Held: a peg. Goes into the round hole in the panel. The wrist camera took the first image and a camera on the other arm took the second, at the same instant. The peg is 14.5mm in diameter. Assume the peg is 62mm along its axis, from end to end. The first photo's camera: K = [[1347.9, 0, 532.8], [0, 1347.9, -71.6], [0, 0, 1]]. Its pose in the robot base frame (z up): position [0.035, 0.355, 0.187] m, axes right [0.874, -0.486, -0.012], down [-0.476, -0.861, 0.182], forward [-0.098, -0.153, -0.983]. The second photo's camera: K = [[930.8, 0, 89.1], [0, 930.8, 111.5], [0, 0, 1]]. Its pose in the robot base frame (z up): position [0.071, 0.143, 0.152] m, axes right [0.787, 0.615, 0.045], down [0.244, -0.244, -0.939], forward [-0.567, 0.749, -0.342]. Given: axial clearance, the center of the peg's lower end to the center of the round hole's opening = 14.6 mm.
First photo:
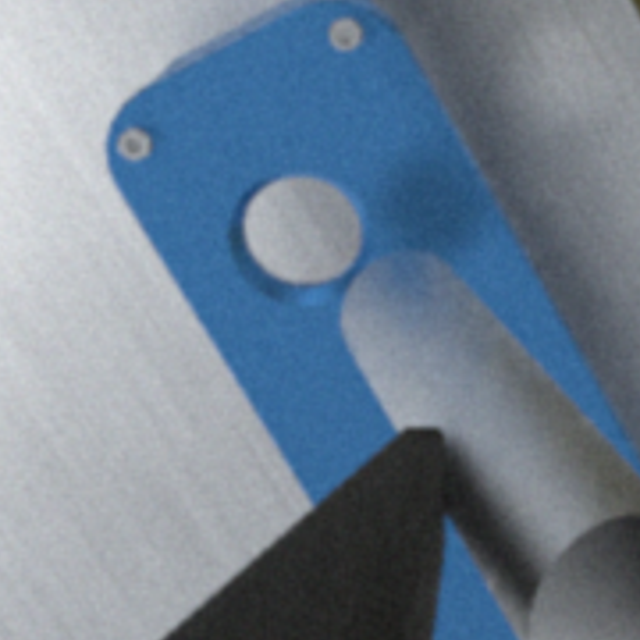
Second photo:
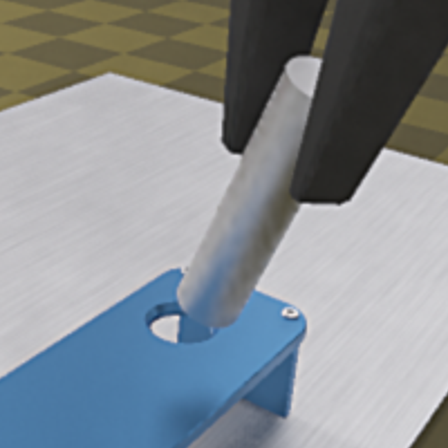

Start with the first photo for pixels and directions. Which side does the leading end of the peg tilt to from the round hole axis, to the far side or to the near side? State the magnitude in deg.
12° to the far side

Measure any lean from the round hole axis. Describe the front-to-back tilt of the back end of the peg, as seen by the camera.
Leaning toward the camera

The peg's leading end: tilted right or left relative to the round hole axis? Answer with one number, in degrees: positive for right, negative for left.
-18

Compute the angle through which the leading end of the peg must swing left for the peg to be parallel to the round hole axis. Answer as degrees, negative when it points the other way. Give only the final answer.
-18

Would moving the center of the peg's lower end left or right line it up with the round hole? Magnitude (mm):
15 mm left

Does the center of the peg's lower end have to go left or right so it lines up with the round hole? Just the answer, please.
Left
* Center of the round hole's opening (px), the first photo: (299, 238)
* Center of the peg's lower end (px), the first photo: (404, 312)
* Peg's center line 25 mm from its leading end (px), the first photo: (469, 401)
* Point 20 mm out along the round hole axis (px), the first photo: (266, 312)
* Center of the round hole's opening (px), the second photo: (182, 321)
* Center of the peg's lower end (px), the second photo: (208, 301)
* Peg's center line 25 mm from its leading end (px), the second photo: (250, 222)
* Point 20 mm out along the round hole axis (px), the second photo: (189, 247)
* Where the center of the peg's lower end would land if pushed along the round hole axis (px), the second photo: (202, 357)
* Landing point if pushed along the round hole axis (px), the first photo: (416, 258)

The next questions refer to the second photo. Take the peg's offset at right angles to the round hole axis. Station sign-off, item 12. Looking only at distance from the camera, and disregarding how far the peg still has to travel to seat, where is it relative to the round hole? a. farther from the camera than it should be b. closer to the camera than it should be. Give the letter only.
b
